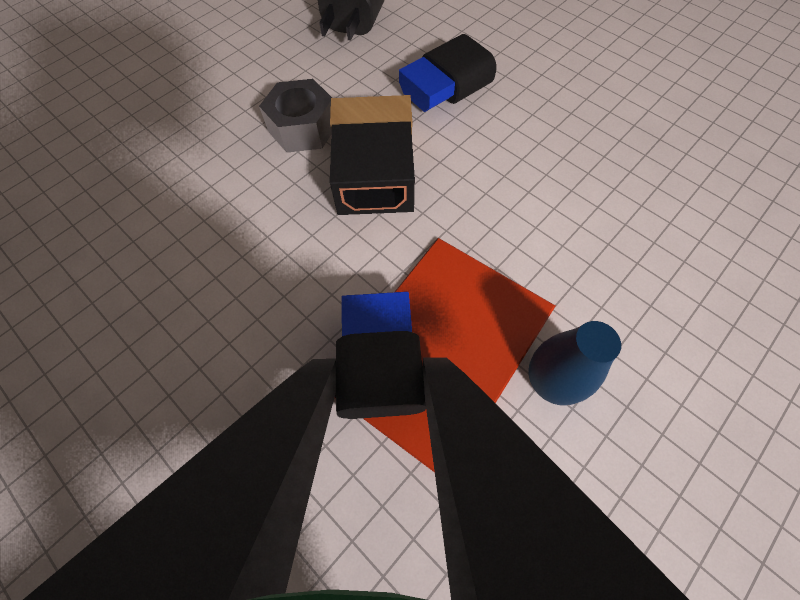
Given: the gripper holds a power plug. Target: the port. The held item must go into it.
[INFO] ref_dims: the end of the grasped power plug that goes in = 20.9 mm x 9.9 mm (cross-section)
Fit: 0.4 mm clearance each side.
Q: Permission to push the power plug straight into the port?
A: Yes. It's lined up and straight, so guide it straight in.
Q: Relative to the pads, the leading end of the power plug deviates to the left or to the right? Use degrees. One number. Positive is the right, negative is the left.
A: -3
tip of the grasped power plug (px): [375, 300]
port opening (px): [374, 198]
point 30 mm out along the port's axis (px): [375, 271]
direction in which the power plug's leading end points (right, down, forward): [-0.07, -0.89, 0.44]
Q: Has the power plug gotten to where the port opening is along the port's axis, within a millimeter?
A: no
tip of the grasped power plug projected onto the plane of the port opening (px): [374, 198]
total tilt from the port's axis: 2 degrees
